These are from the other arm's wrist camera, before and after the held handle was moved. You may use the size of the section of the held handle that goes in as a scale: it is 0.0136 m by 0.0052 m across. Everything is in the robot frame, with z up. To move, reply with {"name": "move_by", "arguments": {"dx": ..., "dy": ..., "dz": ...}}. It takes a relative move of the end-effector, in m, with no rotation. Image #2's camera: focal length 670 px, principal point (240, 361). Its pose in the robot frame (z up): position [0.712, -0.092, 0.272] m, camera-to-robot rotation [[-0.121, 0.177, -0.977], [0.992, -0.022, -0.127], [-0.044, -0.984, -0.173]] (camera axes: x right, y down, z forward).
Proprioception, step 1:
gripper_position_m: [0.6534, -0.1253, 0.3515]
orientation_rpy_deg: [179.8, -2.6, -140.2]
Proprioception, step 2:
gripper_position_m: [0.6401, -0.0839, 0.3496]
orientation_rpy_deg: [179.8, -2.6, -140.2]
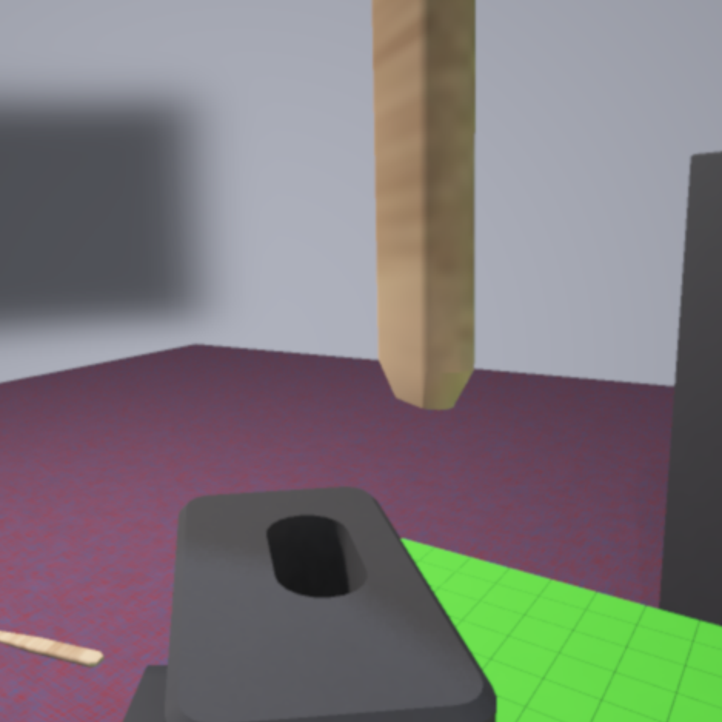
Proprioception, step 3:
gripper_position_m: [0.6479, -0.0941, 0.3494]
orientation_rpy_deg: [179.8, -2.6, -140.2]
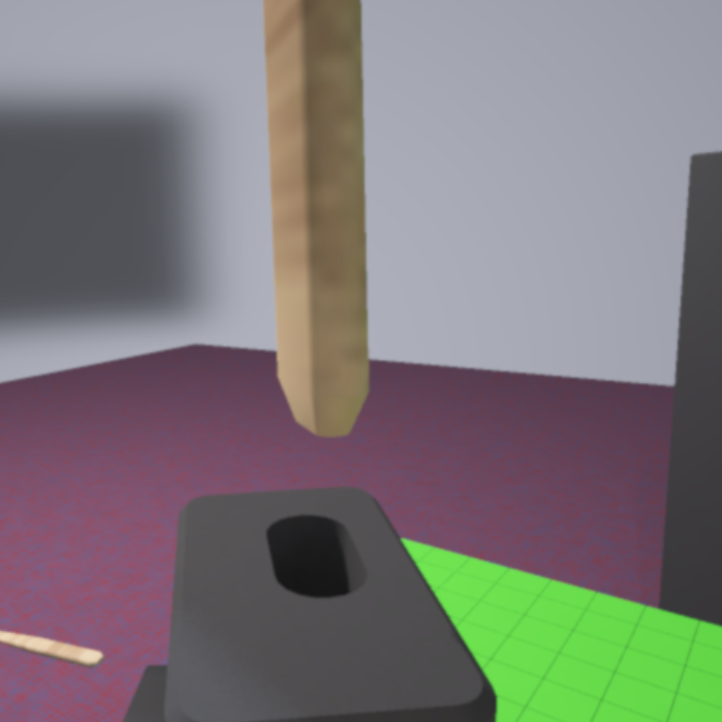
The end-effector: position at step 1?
[0.6534, -0.1253, 0.3515]
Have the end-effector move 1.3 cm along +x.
{"name": "move_by", "arguments": {"dx": 0.0130, "dy": 0.0000, "dz": 0.0000}}
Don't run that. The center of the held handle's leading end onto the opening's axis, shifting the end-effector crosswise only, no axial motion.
{"name": "move_by", "arguments": {"dx": -0.0059, "dy": -0.0011, "dz": 0.0002}}
